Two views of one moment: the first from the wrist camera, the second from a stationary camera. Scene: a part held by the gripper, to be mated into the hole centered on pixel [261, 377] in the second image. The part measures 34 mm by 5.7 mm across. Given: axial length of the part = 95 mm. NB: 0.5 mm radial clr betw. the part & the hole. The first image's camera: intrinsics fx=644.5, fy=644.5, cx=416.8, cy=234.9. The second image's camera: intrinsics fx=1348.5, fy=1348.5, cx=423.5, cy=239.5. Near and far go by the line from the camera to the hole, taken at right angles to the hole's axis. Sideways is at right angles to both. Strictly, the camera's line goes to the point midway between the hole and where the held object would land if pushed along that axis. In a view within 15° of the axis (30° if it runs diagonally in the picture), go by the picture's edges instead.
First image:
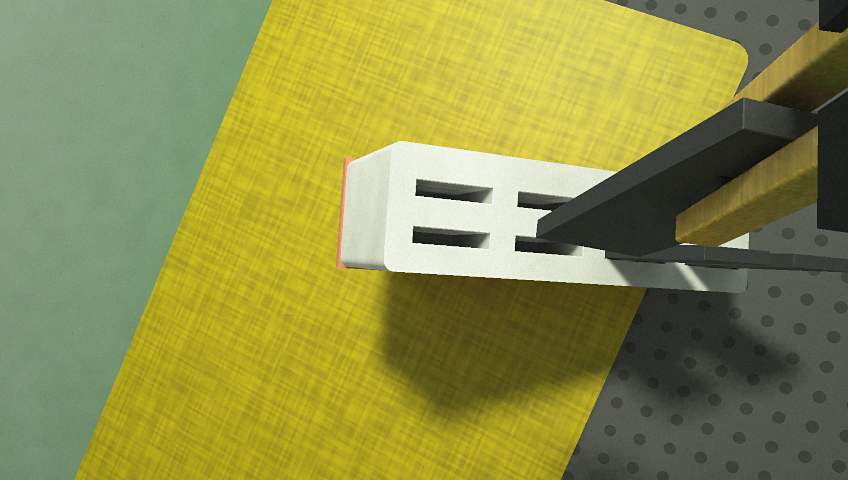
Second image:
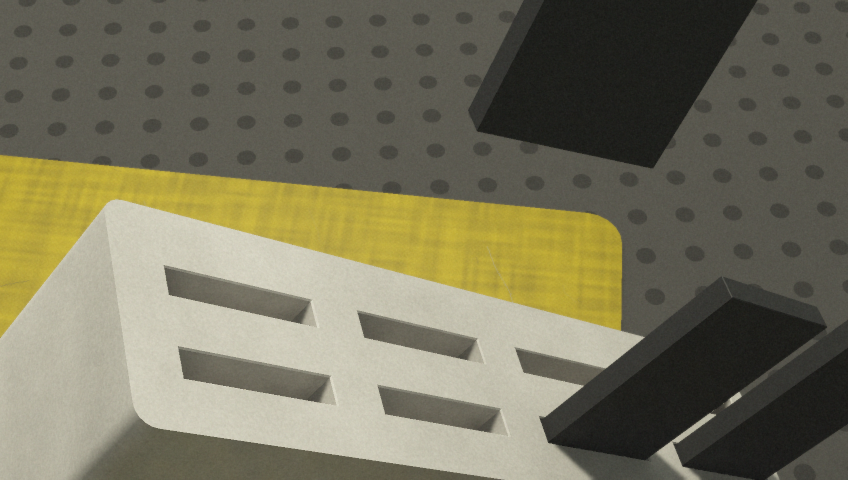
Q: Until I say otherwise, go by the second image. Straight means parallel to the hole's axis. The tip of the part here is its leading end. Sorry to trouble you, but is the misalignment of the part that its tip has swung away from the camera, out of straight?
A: Yes
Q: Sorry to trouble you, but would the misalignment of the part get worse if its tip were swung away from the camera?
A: Yes
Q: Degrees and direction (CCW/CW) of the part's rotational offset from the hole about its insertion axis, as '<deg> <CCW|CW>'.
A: 7 CW
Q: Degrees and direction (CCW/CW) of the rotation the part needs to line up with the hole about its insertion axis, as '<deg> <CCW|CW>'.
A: 7 CCW
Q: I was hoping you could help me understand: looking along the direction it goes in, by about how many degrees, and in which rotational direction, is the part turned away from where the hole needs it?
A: 7° clockwise
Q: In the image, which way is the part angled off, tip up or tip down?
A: Tip down
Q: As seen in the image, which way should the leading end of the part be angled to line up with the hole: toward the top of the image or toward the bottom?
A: top
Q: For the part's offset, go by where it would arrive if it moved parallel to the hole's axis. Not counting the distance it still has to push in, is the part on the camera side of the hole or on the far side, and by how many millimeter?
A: On the far side, 7.4 mm.
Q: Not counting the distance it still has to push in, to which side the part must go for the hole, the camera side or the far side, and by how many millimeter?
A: To the camera side, 7.4 mm.
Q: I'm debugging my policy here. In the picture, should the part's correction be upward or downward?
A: Upward
